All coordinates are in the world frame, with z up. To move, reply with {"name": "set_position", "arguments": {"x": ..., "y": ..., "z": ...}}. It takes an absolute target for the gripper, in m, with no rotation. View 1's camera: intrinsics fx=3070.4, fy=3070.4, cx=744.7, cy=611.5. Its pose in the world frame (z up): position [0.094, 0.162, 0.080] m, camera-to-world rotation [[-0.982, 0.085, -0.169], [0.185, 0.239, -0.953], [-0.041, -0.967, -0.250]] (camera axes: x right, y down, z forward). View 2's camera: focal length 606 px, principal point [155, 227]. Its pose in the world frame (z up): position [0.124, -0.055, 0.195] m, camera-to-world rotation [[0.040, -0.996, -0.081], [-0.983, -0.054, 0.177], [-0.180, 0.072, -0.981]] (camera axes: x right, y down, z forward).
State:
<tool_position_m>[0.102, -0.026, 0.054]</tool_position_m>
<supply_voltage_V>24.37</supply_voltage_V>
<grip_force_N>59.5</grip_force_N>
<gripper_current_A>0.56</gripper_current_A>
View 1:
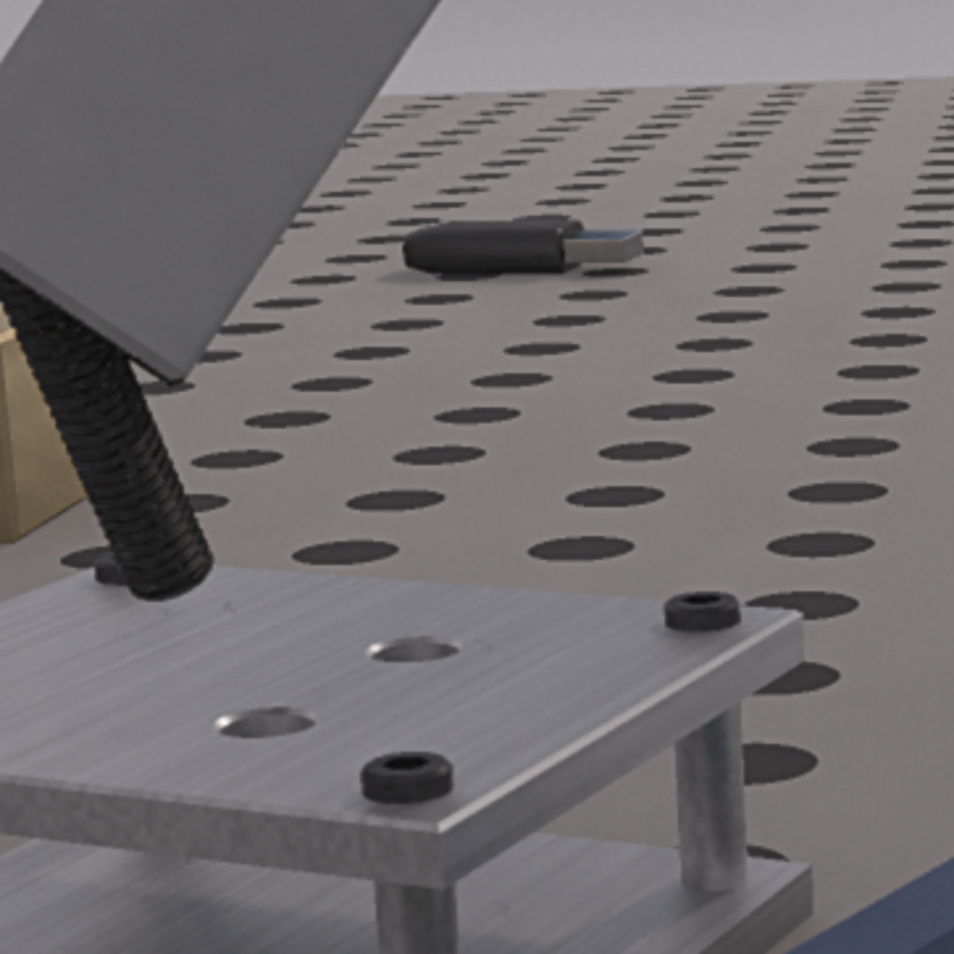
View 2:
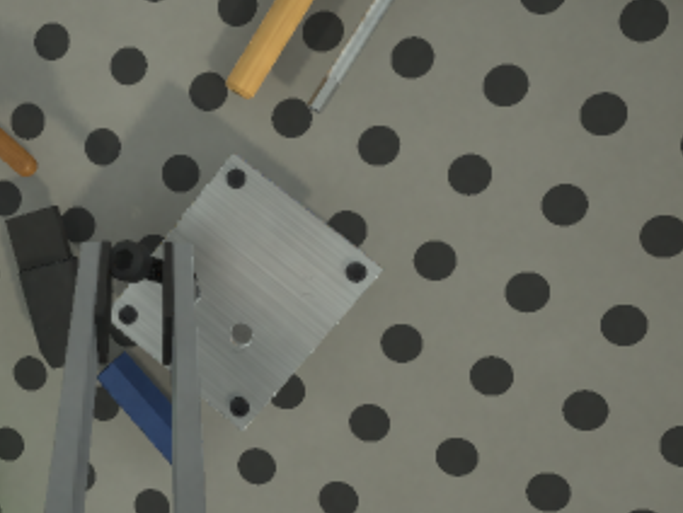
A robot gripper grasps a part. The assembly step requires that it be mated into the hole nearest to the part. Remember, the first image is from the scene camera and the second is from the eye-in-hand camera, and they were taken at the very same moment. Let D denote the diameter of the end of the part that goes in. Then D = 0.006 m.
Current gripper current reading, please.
0.56 A
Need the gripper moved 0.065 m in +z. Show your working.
Now at [0.102, -0.026, 0.054]
Move by [0.000, 0.000, 0.065]
x: 0.102 + 0.000 = 0.102
y: -0.026 + 0.000 = -0.026
z: 0.054 + 0.065 = 0.119
Answer: {"name": "set_position", "arguments": {"x": 0.102, "y": -0.026, "z": 0.119}}
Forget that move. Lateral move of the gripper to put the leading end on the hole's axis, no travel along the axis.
{"name": "set_position", "arguments": {"x": 0.097, "y": -0.025, "z": 0.054}}
